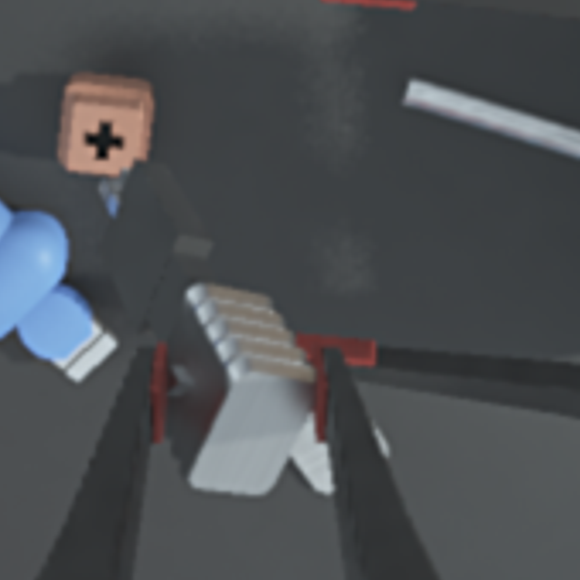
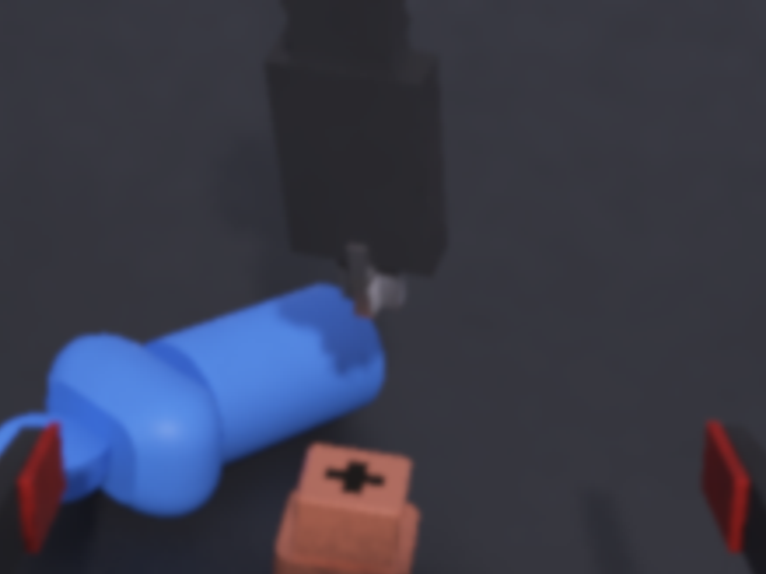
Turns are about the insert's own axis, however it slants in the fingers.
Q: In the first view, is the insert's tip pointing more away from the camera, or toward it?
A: away
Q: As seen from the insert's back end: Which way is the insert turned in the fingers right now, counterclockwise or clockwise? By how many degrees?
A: 24° clockwise
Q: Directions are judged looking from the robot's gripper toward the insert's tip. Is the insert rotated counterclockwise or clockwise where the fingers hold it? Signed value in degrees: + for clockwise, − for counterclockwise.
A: 24
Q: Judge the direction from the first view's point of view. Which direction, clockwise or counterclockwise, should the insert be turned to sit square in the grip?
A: counterclockwise
